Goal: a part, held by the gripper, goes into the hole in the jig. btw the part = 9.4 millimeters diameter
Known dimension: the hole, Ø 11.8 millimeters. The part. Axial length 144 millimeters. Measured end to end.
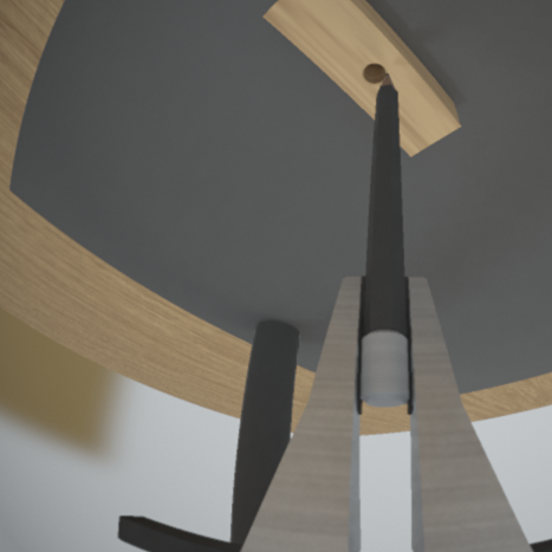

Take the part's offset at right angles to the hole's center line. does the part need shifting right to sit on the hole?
no
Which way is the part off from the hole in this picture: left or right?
right
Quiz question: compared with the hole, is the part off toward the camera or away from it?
Toward it
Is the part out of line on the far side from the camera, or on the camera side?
On the camera side, 5.2 mm.
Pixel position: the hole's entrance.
(374, 74)
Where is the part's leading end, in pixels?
(387, 73)
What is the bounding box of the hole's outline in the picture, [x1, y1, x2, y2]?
[362, 63, 386, 84]
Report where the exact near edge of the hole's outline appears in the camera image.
(375, 63)
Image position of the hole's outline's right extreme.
(386, 74)
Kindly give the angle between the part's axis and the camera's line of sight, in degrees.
23°
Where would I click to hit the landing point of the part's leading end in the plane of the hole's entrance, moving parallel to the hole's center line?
(387, 65)
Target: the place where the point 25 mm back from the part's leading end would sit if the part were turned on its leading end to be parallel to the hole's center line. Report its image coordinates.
(387, 96)
